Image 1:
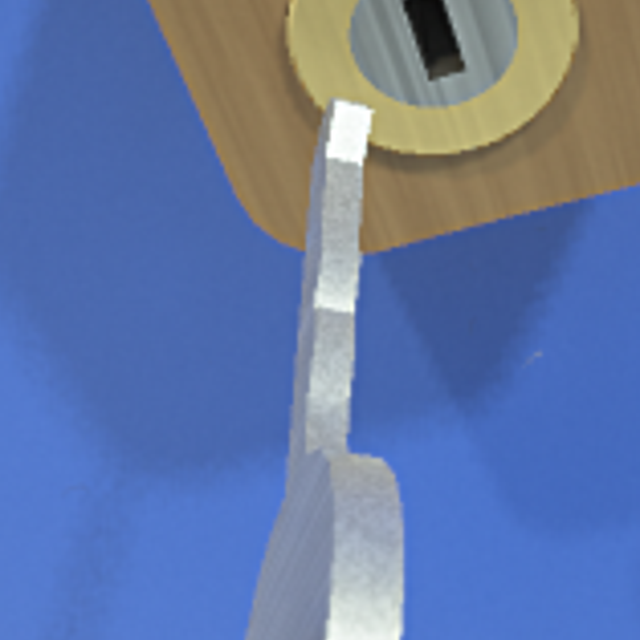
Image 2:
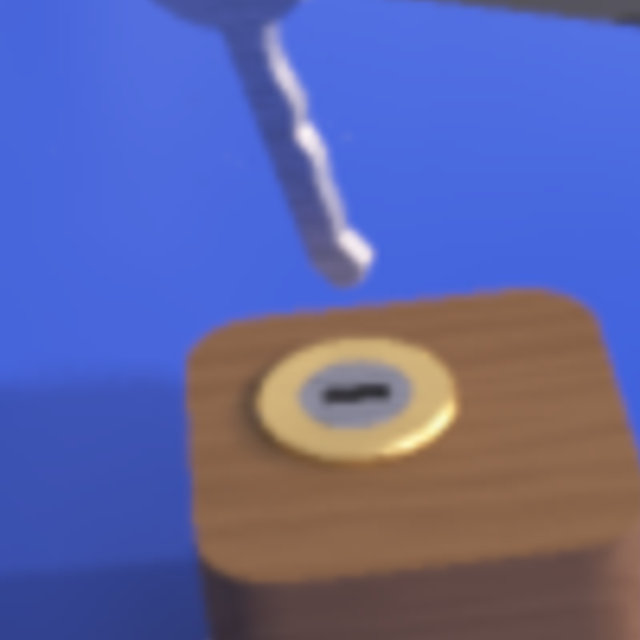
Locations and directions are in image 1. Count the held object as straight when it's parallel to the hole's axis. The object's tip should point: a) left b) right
a

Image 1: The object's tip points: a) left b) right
b

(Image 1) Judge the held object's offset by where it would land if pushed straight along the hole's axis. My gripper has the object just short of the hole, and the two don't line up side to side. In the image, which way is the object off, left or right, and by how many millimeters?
Left, 7 mm

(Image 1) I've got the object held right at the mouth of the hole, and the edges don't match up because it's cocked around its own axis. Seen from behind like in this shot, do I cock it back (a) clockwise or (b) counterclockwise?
b

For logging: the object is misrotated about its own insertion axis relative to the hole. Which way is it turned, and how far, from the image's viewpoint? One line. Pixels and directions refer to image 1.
clockwise 33.4 degrees

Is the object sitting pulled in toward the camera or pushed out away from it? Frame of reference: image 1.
Pushed out away from the camera, 1 mm.

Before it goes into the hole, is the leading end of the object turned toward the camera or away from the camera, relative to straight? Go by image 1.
toward

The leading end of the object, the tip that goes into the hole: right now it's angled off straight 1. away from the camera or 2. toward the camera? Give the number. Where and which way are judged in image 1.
2

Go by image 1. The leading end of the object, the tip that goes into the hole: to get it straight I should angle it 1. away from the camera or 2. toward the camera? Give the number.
1
